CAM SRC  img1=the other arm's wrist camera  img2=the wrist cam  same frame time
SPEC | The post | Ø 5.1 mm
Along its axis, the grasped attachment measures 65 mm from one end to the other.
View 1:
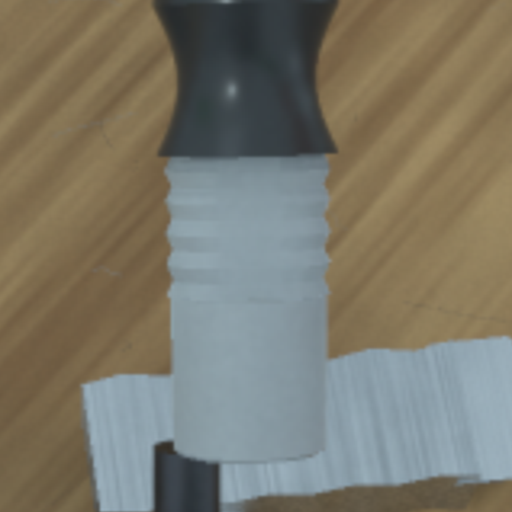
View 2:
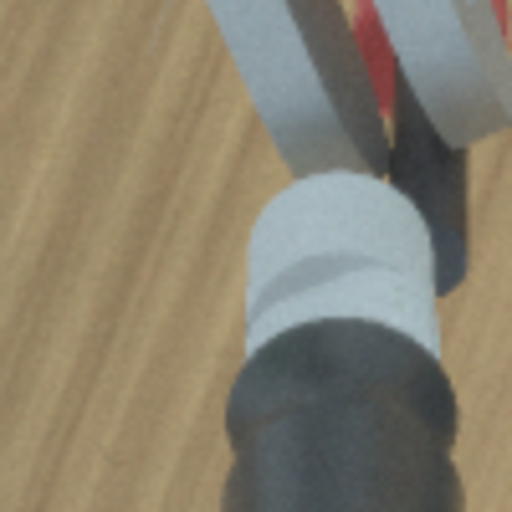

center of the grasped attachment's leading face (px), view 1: [250, 449]
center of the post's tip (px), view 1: [186, 446]
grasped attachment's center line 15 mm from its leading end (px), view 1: [248, 243]
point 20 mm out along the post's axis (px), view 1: [186, 175]
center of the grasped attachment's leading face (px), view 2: [340, 254]
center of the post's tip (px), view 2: [427, 260]
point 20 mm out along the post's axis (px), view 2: [425, 405]
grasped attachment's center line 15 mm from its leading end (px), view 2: [341, 368]
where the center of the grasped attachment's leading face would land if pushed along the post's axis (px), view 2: [340, 251]
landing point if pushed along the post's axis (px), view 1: [250, 455]

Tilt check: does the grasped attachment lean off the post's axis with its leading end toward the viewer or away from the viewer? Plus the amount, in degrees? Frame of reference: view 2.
1.9° toward

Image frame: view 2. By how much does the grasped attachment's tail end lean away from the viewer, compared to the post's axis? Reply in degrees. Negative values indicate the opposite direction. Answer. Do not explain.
1.9

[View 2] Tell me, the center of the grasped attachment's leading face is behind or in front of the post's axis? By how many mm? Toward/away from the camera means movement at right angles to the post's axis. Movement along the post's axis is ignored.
0.3 mm in front

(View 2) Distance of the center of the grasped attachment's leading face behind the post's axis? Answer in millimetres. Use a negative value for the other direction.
-0.3

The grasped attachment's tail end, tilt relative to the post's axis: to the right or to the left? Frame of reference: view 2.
right

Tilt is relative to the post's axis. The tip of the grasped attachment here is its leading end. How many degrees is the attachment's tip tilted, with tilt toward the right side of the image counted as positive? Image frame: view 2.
-2.1°

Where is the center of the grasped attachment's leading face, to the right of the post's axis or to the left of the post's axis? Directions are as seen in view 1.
right

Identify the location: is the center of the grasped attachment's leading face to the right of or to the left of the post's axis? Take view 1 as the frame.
right
